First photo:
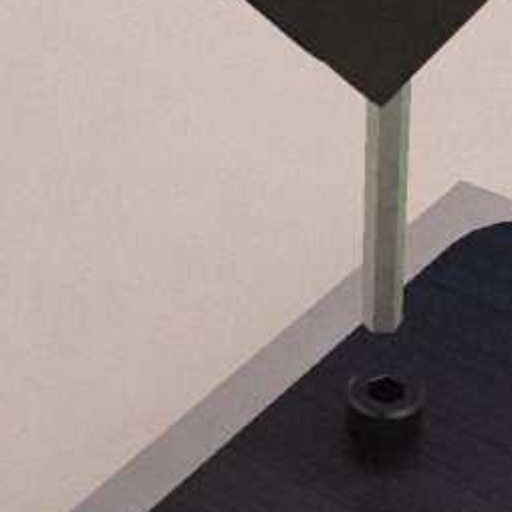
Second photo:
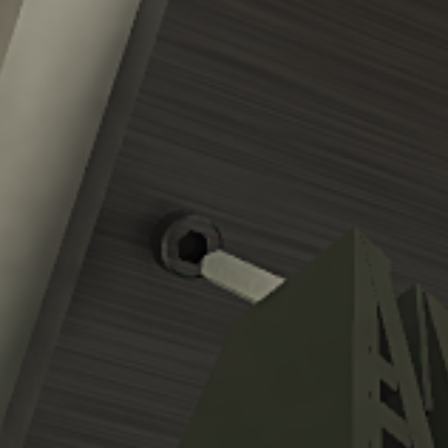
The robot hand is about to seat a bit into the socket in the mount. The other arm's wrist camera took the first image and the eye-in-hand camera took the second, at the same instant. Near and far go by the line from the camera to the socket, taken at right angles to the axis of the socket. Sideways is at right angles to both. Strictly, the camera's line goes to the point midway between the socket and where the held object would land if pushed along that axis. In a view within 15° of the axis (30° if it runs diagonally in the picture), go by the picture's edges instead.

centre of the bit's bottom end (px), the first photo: (381, 323)
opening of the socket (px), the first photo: (385, 389)
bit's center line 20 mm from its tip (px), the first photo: (388, 114)
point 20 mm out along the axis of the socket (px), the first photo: (393, 192)
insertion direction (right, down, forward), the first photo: [0.05, 0.81, 0.59]
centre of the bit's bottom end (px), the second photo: (215, 266)
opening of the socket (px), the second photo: (193, 248)
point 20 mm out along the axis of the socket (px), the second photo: (267, 280)
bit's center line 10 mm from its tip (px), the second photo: (252, 284)
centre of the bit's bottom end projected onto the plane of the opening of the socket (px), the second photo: (189, 254)
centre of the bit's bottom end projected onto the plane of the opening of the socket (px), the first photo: (378, 393)

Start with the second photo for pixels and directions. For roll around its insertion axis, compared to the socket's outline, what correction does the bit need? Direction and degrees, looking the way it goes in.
Counterclockwise 21.2°

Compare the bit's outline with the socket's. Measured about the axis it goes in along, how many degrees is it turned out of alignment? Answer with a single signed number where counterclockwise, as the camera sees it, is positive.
-21.2 degrees

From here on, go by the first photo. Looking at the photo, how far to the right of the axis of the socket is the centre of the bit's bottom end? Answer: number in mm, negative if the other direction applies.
-0.6
